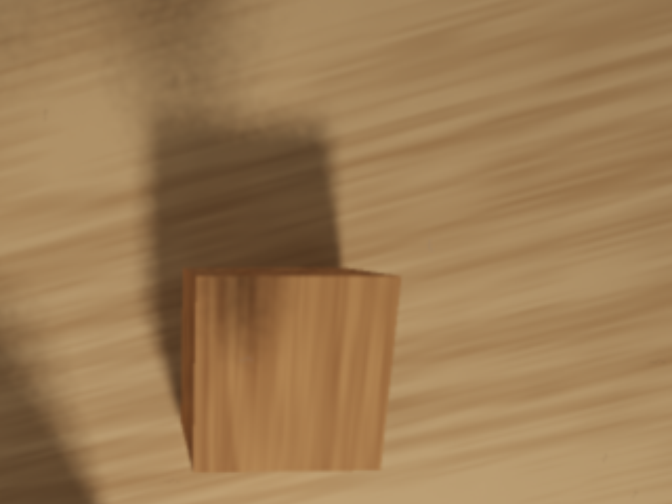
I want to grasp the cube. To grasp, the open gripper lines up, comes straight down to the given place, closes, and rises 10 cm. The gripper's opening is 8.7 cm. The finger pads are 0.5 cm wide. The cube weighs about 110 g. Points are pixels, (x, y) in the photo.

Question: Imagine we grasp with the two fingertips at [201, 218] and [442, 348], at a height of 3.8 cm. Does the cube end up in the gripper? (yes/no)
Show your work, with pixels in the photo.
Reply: Way in: clear.
The fingers overlap it by 2.0 cm from their tips.
They meet a corner or a slope.
That's too steep for friction to hold.
Answer: no
